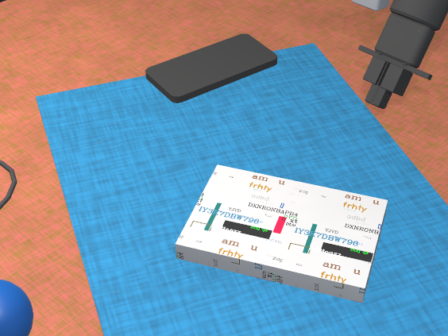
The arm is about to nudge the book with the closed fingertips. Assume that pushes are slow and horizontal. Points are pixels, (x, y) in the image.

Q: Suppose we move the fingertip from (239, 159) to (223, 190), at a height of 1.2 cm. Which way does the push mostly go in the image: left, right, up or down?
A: down

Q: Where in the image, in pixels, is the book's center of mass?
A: (284, 228)

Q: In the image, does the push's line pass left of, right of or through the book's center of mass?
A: Left of it

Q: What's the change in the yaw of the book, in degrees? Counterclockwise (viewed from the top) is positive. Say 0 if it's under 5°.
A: 15
